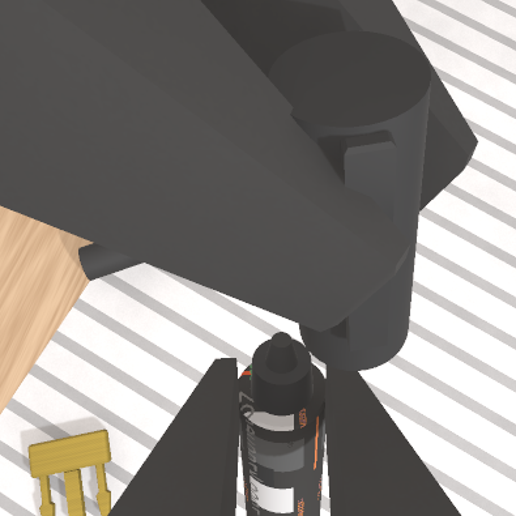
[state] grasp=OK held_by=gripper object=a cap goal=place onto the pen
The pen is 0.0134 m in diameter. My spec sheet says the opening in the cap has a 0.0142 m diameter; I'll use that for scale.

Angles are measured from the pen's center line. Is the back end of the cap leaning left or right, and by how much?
Left, 4°
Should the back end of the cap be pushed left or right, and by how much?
Right, 4°
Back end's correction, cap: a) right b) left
a
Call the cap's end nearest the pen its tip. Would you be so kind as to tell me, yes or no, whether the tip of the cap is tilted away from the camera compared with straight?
Yes
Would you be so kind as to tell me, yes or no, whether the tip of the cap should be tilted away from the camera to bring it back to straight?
No
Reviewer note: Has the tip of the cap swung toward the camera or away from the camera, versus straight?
The tip has swung 7° away from the camera.
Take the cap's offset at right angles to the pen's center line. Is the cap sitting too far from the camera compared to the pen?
No
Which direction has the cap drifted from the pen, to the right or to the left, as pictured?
It has drifted to the right.
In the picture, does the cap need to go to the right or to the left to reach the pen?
It needs to go to the left.
